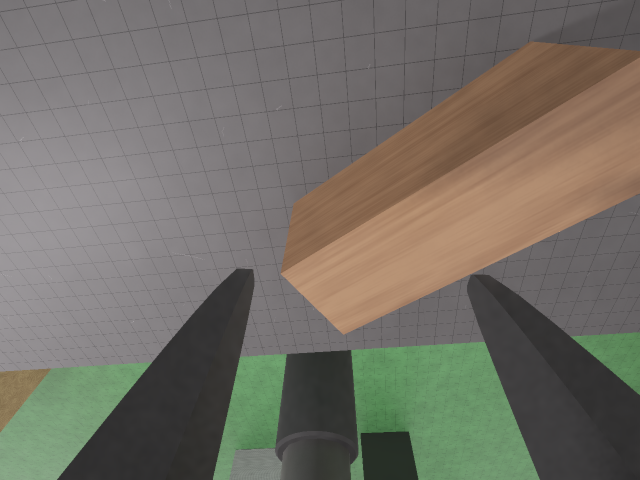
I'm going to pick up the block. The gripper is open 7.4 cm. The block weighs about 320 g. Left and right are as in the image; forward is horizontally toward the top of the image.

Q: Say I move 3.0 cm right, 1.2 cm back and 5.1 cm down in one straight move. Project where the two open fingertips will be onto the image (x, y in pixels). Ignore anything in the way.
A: (337, 228) and (487, 232)

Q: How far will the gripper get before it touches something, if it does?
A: About 3.6 cm

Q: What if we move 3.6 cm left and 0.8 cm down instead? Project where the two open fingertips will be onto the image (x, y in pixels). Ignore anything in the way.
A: (159, 259) and (360, 264)

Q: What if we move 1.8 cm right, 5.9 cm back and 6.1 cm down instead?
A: (313, 287) and (438, 290)
